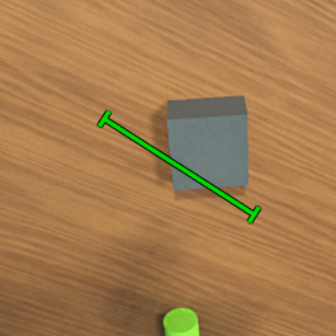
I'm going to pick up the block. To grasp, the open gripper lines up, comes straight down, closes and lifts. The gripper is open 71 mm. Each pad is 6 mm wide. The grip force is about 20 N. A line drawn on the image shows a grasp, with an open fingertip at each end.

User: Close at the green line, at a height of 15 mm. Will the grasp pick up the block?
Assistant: No.
